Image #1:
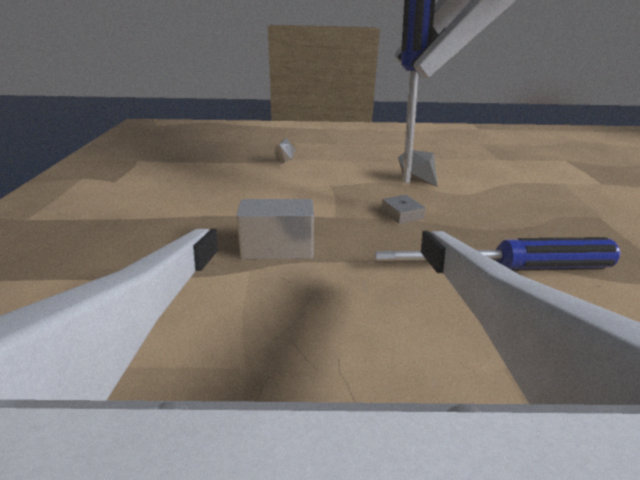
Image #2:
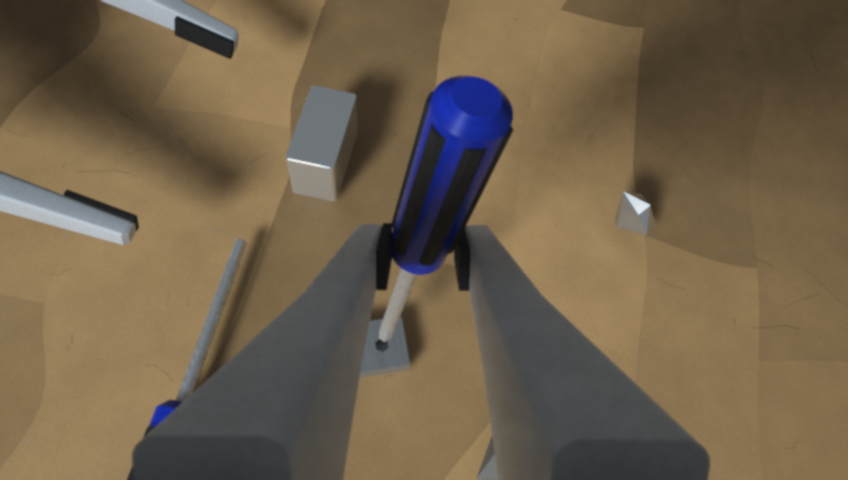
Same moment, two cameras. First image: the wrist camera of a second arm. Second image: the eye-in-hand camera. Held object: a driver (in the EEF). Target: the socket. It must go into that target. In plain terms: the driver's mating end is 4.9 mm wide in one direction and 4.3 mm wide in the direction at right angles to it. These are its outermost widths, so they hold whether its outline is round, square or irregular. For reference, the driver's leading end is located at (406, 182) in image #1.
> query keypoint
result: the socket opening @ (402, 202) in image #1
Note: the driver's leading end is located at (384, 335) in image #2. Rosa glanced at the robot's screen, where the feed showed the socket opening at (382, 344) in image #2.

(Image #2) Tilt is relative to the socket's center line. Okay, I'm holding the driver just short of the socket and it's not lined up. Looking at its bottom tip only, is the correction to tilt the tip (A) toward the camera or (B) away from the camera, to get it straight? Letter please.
B

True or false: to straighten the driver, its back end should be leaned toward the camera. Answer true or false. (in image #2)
true

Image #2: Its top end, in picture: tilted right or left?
right

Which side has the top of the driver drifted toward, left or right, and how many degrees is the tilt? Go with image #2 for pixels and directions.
Right, 6°

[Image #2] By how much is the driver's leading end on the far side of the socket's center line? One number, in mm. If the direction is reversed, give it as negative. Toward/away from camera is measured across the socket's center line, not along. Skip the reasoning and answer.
-0.7

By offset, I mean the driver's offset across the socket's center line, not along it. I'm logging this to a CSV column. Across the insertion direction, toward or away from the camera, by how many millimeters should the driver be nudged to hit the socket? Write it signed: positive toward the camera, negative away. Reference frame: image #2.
-0.7

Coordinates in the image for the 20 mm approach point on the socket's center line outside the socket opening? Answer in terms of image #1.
(407, 173)

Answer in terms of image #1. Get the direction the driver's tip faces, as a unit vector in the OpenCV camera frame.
[0.03, 0.90, 0.43]

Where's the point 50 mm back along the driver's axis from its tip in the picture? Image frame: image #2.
(407, 277)

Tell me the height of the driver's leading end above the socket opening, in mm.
13.6 mm

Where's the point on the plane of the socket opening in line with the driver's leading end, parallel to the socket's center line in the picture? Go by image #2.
(383, 346)

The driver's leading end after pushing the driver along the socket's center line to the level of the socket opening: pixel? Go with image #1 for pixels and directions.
(403, 201)

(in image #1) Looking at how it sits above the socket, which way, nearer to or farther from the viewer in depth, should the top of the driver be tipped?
Toward the viewer

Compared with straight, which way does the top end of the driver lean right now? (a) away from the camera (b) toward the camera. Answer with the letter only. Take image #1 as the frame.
a
